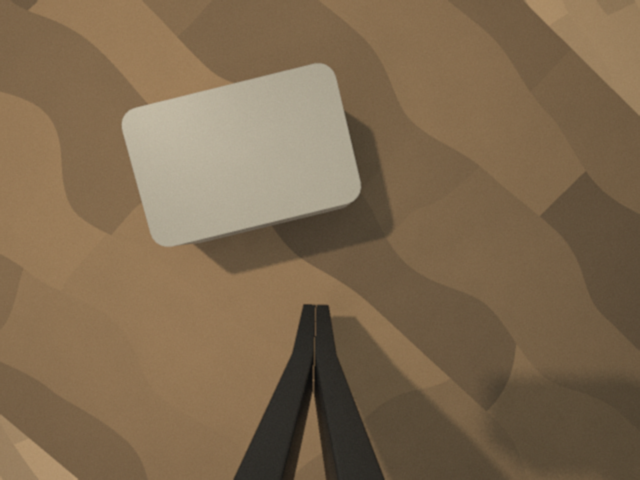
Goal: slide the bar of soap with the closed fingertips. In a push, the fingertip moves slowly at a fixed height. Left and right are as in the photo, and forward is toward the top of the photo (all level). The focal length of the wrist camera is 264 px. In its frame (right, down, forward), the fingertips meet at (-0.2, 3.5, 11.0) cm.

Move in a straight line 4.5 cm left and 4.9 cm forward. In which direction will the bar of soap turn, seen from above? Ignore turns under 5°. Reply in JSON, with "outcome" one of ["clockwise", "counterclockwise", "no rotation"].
{"outcome": "clockwise"}
